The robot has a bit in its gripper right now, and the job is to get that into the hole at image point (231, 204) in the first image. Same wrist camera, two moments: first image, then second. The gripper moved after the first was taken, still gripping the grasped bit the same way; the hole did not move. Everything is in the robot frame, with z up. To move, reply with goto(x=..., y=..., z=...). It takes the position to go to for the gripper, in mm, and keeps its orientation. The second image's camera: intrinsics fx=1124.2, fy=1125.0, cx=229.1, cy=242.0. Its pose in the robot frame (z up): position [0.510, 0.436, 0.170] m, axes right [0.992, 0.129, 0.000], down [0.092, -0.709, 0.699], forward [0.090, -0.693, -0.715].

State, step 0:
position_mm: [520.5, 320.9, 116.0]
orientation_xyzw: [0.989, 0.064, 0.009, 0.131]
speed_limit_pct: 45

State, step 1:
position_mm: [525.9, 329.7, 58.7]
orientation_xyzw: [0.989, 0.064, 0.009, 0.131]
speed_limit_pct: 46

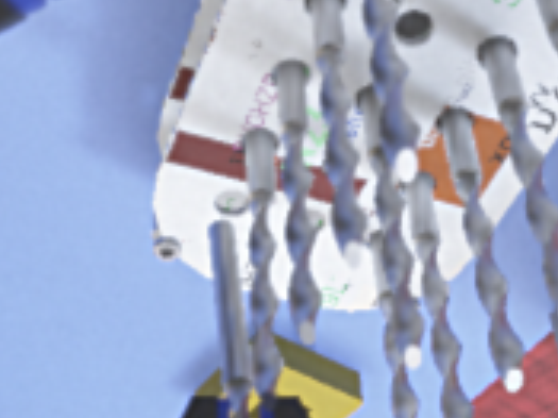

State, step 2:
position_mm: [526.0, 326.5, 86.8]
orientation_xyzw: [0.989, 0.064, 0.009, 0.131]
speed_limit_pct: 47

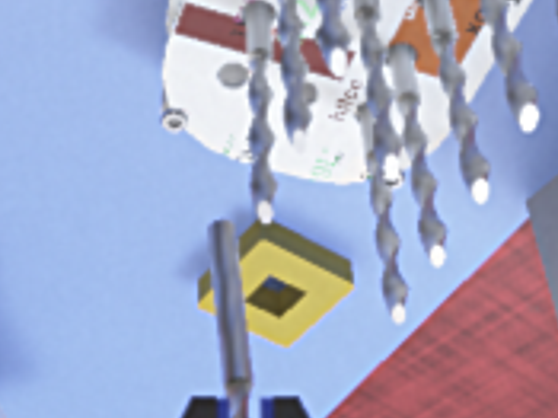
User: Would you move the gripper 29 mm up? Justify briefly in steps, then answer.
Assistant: Now at [526.0, 326.5, 86.8]
Move by [0.0, 0.0, 29.0]
x: 526.0 + 0.0 = 526.0
y: 326.5 + 0.0 = 326.5
z: 86.8 + 29.0 = 115.8
=> goto(x=526.0, y=326.5, z=115.8)
